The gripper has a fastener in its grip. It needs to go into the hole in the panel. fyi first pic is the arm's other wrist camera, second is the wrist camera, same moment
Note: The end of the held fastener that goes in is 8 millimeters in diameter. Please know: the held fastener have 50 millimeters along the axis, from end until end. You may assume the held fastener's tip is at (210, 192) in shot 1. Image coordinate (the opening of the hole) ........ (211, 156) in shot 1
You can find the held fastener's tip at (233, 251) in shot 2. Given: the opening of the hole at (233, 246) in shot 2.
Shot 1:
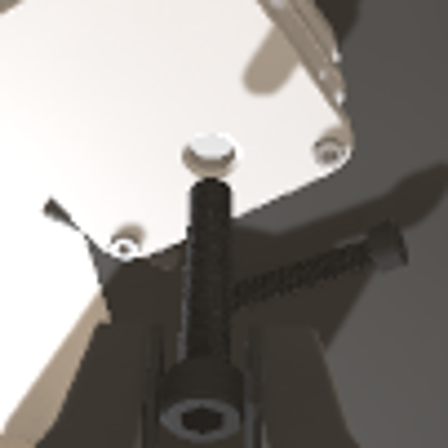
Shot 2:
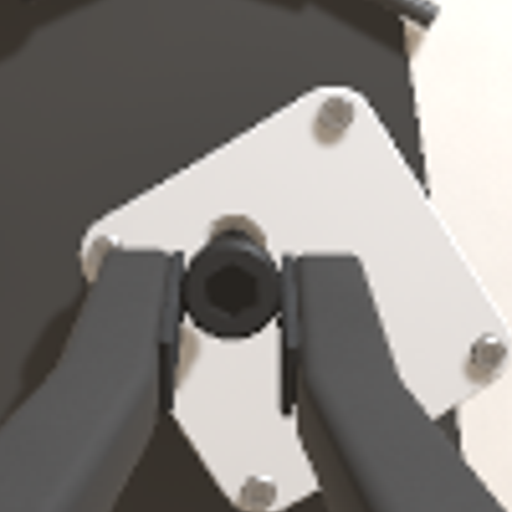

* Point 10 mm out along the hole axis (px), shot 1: (210, 190)
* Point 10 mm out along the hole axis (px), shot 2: (233, 252)
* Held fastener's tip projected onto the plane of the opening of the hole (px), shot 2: (233, 245)
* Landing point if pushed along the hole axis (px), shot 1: (211, 157)
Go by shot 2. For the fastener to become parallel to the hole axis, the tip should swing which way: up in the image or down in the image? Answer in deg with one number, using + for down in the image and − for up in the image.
0
